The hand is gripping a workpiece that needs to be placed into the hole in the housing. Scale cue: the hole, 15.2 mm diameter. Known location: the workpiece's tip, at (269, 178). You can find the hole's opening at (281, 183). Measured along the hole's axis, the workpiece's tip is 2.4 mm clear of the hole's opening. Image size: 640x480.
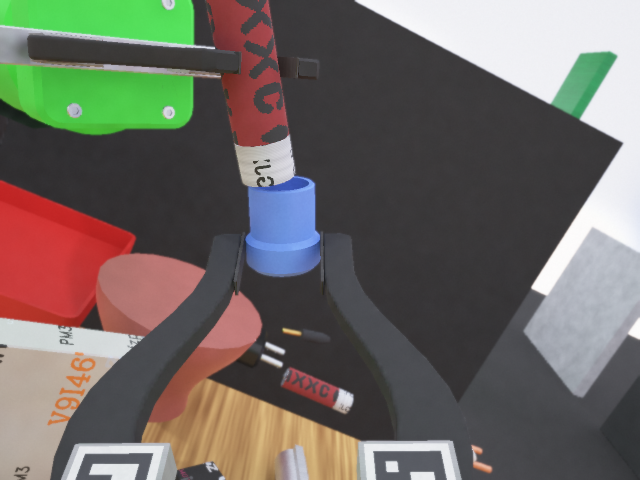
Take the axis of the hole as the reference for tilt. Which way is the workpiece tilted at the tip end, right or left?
Right

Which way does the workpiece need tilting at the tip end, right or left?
Left

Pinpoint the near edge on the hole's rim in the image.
(282, 190)

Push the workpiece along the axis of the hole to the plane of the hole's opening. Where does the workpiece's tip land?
(269, 186)

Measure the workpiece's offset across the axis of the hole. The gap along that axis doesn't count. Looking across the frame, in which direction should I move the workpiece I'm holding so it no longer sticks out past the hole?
To the right.

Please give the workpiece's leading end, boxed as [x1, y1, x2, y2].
[242, 168, 295, 188]

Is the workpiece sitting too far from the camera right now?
No

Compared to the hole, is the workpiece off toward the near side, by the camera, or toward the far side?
Toward the near side, 3 mm.

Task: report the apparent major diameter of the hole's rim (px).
55

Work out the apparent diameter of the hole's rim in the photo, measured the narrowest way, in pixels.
14

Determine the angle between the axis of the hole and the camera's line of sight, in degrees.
75.4

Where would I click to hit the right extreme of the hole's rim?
(309, 182)

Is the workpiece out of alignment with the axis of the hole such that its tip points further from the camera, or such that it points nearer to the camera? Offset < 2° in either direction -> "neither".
Further

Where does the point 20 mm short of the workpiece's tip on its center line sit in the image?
(255, 103)
